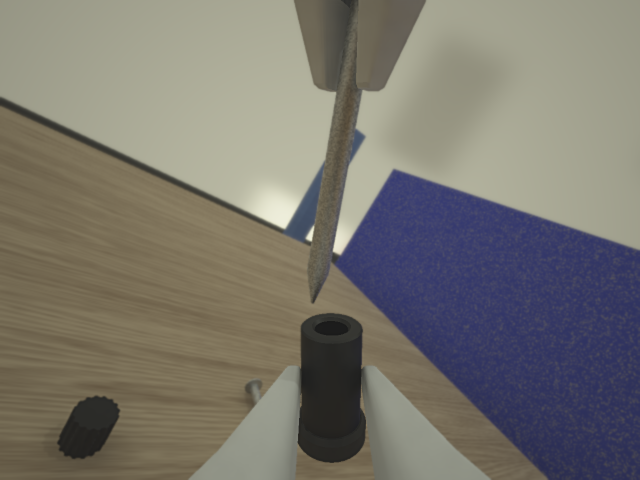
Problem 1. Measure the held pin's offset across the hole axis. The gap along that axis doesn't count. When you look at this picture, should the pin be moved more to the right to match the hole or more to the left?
right
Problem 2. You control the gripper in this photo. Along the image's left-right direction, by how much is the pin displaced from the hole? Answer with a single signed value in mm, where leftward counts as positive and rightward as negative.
+5 mm
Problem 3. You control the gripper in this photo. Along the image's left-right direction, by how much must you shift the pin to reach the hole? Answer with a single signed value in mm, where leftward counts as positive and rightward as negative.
-5 mm
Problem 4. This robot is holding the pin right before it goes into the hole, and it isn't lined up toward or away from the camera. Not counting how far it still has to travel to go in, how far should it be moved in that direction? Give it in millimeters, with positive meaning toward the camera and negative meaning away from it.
+6 mm
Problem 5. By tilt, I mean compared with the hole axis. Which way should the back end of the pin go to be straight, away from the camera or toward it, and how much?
Away from the camera, 2.1 degrees.
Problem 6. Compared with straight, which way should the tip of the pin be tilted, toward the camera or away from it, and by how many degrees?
Toward the camera, 2.1°
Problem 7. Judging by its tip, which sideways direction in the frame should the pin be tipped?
Right
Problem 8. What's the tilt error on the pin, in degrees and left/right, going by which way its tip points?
9.5° left
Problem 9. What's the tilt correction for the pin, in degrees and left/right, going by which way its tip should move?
9.5° right
